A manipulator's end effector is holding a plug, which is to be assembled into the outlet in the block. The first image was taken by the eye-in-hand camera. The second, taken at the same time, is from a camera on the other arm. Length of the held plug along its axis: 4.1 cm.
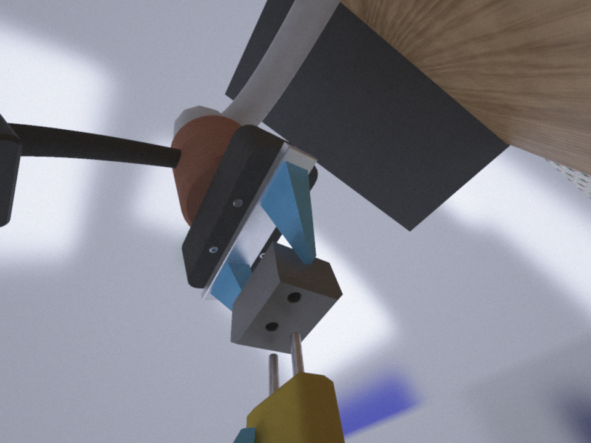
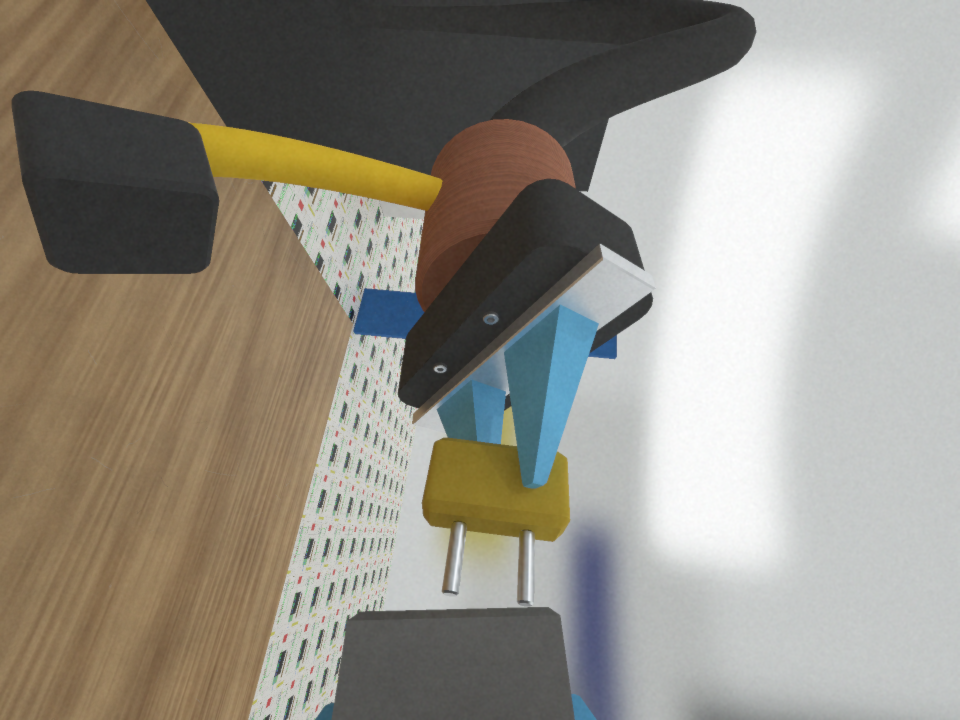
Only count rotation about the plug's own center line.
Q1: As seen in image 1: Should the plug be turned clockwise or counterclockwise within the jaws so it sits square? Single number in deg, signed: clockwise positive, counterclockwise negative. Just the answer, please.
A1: -29
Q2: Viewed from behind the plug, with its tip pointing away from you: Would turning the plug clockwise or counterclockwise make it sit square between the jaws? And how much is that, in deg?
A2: counterclockwise, 29°
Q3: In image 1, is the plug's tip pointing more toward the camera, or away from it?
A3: away
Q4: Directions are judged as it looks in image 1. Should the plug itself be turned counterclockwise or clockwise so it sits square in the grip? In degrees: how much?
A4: counterclockwise, 29°
